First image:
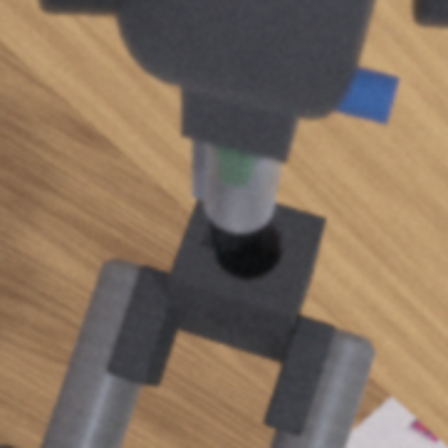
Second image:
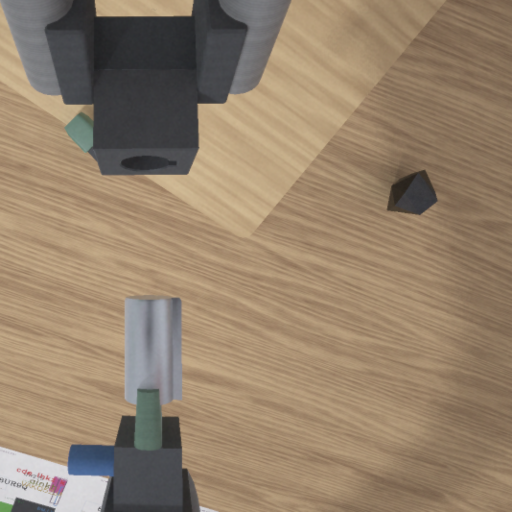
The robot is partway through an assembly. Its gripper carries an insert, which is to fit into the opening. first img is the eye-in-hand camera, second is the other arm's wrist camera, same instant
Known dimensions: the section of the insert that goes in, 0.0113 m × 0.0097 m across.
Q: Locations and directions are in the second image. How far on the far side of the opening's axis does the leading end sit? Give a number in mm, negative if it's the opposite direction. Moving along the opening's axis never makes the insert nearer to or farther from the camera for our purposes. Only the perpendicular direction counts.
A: -4.9

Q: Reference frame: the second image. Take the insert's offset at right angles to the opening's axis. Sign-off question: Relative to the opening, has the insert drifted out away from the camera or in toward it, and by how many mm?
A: In toward the camera, 4.9 mm

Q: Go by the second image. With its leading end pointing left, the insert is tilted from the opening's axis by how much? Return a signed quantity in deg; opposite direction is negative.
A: -1

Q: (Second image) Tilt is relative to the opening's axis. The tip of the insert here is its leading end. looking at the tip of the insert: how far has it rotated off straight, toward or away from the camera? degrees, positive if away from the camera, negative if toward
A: -5°

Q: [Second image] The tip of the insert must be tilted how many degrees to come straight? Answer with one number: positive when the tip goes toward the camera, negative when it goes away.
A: -5°
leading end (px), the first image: (239, 201)
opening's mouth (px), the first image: (248, 246)
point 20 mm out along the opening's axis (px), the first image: (251, 197)
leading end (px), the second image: (148, 297)
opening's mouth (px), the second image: (145, 164)
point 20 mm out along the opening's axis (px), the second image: (146, 253)
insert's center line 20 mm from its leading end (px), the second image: (149, 400)
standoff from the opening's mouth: 29.1 mm
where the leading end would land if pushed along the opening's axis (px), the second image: (147, 157)
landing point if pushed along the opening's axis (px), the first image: (236, 273)

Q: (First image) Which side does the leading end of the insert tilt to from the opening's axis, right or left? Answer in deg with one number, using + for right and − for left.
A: -2

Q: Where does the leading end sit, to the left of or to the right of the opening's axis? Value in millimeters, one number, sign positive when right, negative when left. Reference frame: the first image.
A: -1.6
